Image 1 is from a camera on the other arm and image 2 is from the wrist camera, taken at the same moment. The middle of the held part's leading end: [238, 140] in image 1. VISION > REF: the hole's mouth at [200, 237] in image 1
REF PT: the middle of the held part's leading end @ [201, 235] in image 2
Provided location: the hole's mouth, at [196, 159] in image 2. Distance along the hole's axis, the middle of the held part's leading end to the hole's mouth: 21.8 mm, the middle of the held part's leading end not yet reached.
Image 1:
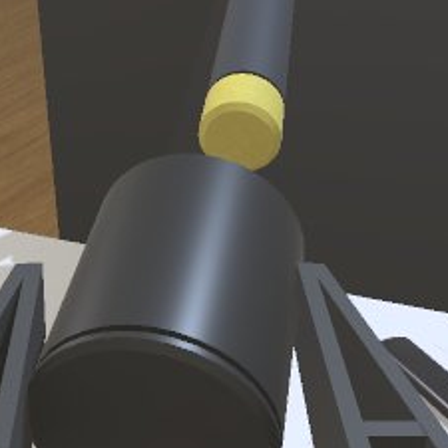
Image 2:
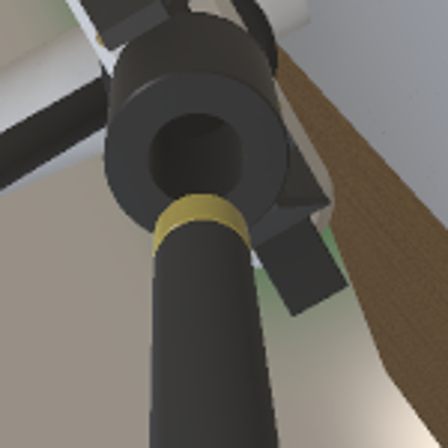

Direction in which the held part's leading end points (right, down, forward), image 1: [-0.17, 0.45, -0.87]
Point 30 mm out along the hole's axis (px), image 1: [230, 117]
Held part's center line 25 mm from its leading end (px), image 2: [205, 312]
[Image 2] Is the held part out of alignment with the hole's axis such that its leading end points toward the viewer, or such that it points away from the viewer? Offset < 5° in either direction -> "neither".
neither
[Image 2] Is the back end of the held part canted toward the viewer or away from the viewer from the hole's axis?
Toward
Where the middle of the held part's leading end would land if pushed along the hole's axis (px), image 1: [217, 232]
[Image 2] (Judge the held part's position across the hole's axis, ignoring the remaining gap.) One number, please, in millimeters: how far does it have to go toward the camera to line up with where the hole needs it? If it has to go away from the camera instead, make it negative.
+2.6 mm
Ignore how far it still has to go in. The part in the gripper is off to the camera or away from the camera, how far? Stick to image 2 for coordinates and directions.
Away from the camera, 2.6 mm.
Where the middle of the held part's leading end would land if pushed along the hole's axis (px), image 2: [197, 176]
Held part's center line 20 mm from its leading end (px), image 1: [249, 76]
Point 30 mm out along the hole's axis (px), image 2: [202, 242]
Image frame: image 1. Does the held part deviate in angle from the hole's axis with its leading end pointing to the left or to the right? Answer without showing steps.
Right
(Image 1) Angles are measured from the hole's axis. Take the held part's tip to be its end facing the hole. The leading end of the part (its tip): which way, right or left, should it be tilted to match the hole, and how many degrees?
Left, 2.1°
